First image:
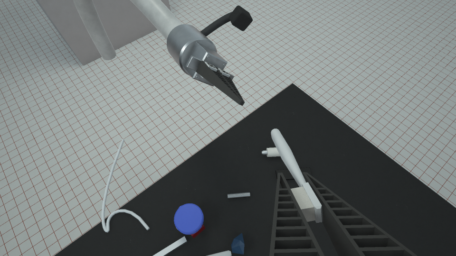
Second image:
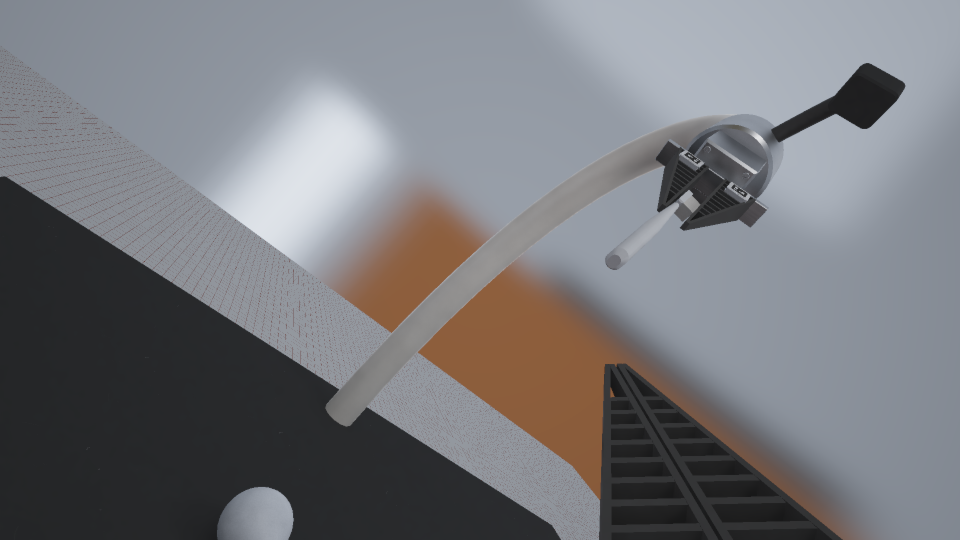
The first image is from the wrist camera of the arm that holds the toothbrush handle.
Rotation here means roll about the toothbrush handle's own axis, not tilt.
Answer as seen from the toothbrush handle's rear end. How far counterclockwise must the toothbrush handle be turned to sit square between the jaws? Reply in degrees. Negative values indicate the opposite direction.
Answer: -11
